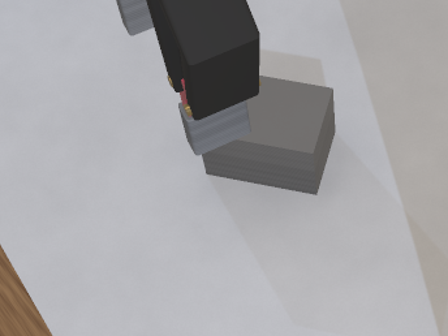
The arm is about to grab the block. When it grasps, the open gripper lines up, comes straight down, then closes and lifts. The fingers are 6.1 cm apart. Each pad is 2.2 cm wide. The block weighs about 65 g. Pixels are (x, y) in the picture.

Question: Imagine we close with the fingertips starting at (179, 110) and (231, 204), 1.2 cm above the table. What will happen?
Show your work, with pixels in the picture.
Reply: Way in: clear.
The fingers overlap it by 2.3 cm from their tips.
They meet a corner or a slope.
That's too steep for friction to hold.
Answer: It slips out as the fingers close.
